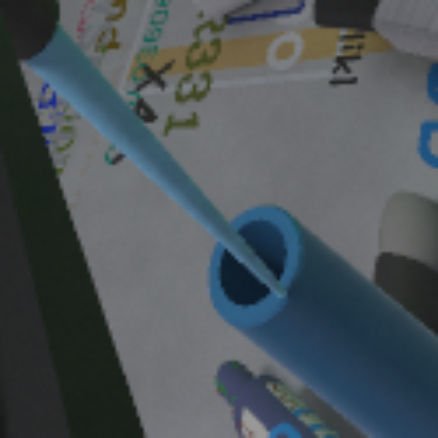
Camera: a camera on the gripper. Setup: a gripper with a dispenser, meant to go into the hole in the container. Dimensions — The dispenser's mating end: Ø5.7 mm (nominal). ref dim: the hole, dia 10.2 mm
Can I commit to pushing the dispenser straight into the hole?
No. Swing the dispenser's rear end 6 degrees down in the image and 2 degrees away from the camera, pivoting on its tip. Move the dispenser 7.1 mm away from the camera. Then slide it straight in.
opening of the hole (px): [252, 261]
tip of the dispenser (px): [282, 293]
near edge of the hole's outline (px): [278, 282]
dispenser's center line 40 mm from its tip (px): [56, 58]
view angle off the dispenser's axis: 46 degrees
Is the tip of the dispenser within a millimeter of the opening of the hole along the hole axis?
yes
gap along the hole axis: 0.6 mm
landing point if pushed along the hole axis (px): [286, 296]
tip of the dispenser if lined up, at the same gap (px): [249, 259]
